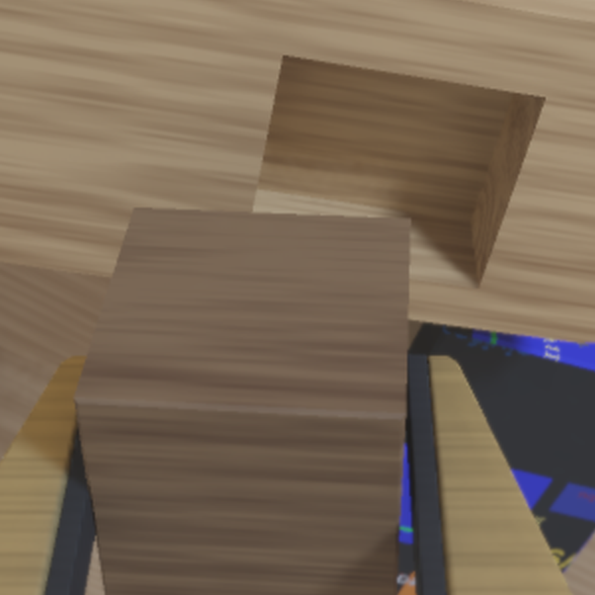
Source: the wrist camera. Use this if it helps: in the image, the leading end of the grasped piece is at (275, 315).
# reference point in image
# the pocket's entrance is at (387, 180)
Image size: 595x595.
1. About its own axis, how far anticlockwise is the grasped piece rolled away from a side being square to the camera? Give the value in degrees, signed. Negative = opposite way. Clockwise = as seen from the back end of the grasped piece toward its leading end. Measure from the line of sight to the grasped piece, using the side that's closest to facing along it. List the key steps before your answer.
Across its leading end, its midline runs from (149, 309) to (402, 321)
Square to the camera, that would run from (148, 296) to (400, 333)
So it's rolled about 8° anticlockwise
Answer: +8

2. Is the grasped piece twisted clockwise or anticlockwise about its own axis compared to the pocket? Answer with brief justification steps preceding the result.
Across its leading end, its midline runs from (149, 309) to (402, 321)
Matched to the pocket, that would run from (149, 291) to (399, 338)
So it's rolled about 11° anticlockwise
Answer: anticlockwise

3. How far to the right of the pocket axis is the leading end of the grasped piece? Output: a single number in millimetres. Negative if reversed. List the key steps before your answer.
Leading end at (275, 315), pocket at (387, 180)
Gap along the axis ≈ 21.0 mm
Pushed straight in, it lands at (281, 201)
Its miss has a component of 105.6 px to the left
Scale that way ≈ 7.74 px/mm
Offset = 105.6 / 7.74 = 13.6 mm
Answer: -13.6

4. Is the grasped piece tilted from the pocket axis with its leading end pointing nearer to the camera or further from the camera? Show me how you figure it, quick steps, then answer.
Leading end at (275, 315)
30 mm back along its center line: (244, 517)
If it were straight, that would be at (262, 528)
The difference has a component of 9.6 px nearer to the camera
At about 6.27 px/mm, that's 9.6 / 6.27 = 1.5 mm
Its back end leans asin(1.5 / 30) = 3° that way, so its leading end points further from the camera
Answer: further

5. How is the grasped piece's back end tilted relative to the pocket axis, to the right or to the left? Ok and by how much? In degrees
left, 3 degrees

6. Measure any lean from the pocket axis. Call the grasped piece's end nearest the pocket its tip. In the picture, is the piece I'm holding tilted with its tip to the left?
No

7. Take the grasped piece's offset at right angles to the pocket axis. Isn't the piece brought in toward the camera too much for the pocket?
No

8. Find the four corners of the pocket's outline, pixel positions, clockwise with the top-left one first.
(282, 54), (546, 97), (478, 288), (243, 255)

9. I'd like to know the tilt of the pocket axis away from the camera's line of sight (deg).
38 degrees

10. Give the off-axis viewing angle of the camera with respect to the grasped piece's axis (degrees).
42 degrees
